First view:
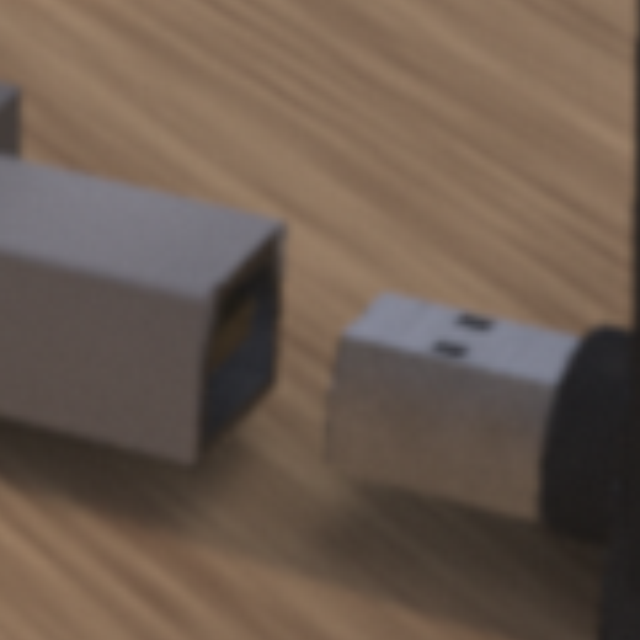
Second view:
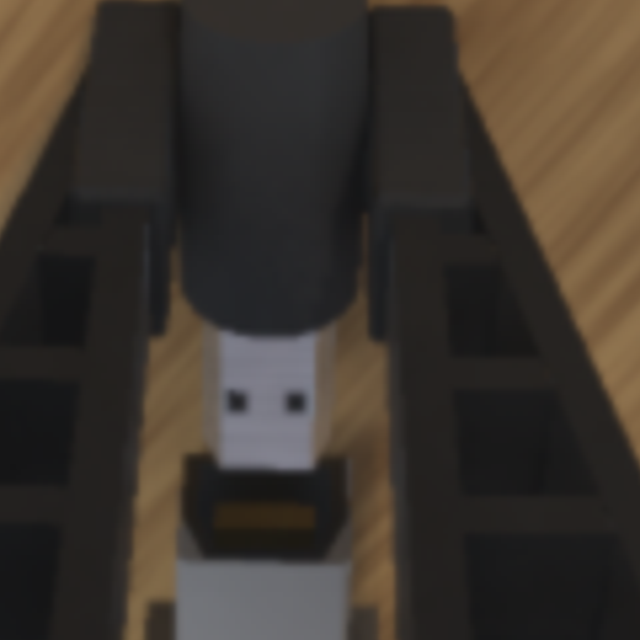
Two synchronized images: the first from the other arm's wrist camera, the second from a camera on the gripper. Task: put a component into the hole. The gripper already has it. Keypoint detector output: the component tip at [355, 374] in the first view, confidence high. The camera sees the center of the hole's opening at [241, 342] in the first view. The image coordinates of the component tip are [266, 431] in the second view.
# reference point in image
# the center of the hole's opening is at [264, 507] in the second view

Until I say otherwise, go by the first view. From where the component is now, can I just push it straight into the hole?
Yes. It's lined up and straight, so slide it straight in.
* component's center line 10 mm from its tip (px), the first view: [535, 417]
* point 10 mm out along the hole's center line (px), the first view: [417, 385]
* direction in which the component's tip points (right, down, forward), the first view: [-0.88, -0.23, 0.43]
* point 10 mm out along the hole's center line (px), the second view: [267, 392]
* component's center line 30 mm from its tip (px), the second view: [274, 32]
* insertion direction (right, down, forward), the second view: [-0.02, 0.90, 0.43]
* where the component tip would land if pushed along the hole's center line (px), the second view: [265, 505]
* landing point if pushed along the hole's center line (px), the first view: [241, 345]
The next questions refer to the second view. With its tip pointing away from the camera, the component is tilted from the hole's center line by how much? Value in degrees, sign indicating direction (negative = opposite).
0.2
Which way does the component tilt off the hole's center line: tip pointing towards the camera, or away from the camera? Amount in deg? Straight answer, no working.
away, 0.2°
